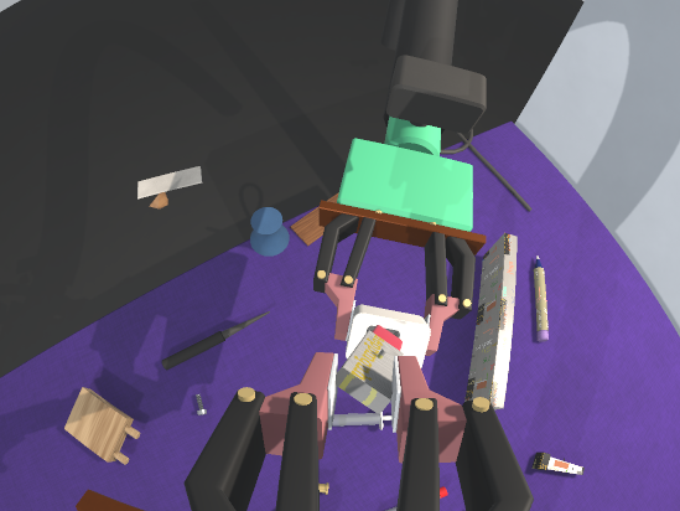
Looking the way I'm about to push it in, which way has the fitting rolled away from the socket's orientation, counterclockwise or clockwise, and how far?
Clockwise, 21.5°.
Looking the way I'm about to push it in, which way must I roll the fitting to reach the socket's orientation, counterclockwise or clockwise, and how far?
Counterclockwise, 21.5°.
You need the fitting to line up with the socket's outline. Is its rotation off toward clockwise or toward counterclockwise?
It's off toward clockwise.
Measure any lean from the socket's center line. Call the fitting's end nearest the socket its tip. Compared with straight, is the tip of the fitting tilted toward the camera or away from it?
The tip is tilted 5.0° away from the camera.
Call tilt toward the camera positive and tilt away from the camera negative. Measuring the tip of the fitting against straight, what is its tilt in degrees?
-5.0°
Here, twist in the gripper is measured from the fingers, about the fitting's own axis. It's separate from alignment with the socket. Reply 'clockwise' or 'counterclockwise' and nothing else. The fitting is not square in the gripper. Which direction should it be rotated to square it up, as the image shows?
counterclockwise
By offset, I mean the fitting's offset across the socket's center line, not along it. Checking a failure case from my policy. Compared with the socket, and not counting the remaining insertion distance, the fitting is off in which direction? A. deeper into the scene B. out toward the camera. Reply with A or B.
B
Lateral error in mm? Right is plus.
2.0 mm
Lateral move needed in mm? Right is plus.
-2.0 mm
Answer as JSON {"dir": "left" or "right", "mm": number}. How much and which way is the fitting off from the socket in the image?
{"dir": "right", "mm": 2.0}
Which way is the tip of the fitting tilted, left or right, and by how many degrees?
Right, 10.6 degrees
